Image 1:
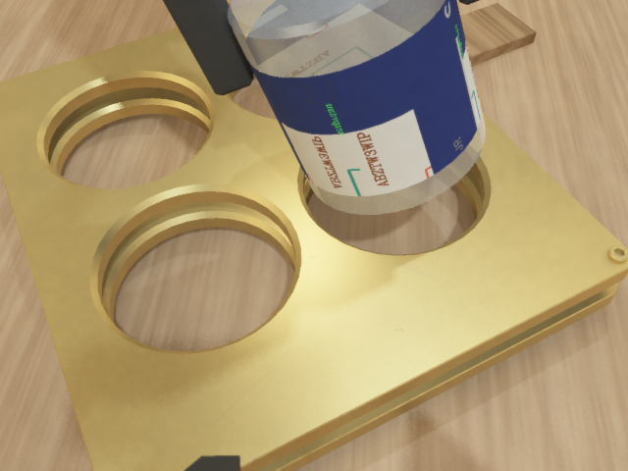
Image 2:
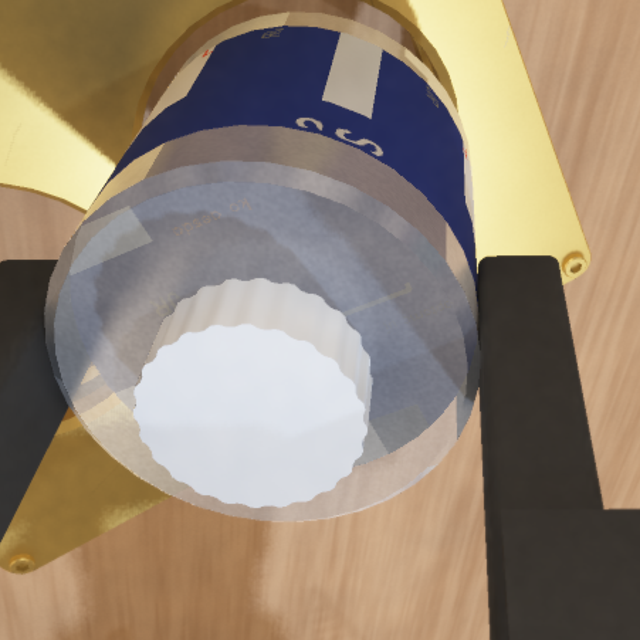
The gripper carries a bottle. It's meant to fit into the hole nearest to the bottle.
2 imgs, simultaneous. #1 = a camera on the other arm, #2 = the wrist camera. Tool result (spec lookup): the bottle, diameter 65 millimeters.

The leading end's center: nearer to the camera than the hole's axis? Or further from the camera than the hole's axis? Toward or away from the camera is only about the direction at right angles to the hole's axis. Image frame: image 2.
Nearer
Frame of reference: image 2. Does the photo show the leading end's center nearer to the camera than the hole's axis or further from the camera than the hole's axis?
Nearer
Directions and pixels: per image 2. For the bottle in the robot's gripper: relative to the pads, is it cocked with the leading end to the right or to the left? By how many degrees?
0°
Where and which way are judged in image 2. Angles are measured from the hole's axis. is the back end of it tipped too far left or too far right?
left
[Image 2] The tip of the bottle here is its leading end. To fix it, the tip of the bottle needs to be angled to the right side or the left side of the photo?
It needs to be angled to the left side.
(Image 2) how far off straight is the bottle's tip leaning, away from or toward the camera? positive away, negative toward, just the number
+12°
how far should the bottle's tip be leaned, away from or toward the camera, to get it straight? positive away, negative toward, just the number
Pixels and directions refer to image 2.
-12°
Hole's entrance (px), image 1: (393,179)
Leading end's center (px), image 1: (394,152)
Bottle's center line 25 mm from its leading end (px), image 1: (374,96)
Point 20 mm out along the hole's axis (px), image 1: (397,139)
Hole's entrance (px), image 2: (303,154)
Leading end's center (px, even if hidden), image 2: (314,173)
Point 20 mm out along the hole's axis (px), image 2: (324,201)
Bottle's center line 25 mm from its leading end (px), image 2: (300,228)
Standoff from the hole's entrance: 1.19 cm
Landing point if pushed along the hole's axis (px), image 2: (302,145)
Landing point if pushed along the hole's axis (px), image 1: (392,175)
